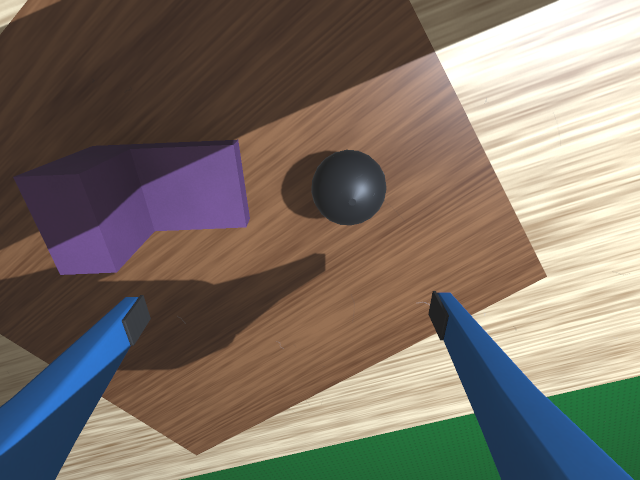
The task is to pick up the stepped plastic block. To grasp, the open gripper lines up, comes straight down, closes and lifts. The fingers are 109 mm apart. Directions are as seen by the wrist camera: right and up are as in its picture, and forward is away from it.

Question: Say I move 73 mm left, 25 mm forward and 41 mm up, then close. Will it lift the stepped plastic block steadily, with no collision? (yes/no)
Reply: yes

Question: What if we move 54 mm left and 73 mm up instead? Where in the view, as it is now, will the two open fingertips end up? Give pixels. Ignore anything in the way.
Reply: [7, 117] and [291, 115]
